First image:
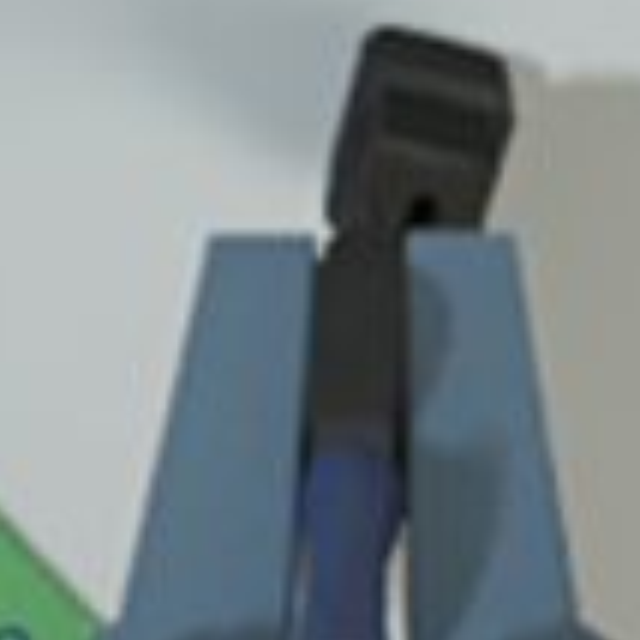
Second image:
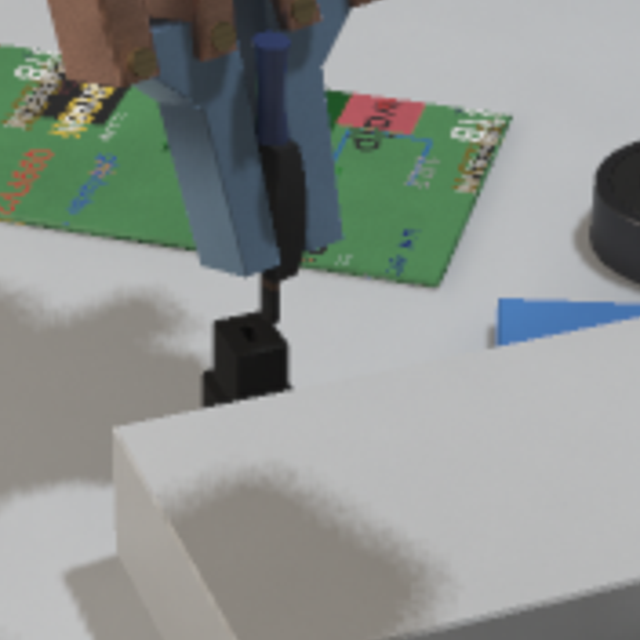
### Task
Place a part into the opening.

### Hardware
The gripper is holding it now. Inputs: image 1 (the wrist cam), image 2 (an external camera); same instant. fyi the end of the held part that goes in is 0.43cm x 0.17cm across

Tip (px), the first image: x=368, y=229
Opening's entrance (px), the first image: x=419, y=222
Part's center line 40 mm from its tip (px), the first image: x=349, y=548
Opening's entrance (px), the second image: x=250, y=333
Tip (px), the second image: x=269, y=318
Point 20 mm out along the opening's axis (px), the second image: x=251, y=231
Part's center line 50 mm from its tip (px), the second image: x=271, y=52
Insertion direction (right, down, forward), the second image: [0.00, 0.81, 0.59]
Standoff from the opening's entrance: 1.5 mm
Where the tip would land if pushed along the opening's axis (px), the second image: x=269, y=326
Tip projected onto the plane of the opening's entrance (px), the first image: x=368, y=221
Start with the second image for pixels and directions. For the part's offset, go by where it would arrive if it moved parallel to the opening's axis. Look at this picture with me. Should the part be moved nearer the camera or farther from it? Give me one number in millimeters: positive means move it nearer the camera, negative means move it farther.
+2.3 mm
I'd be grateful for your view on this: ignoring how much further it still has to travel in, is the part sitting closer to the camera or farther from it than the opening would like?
farther
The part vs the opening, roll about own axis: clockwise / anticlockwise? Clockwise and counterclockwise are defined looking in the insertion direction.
Anticlockwise
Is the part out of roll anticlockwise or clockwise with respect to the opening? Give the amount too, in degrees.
Anticlockwise, 15.4°
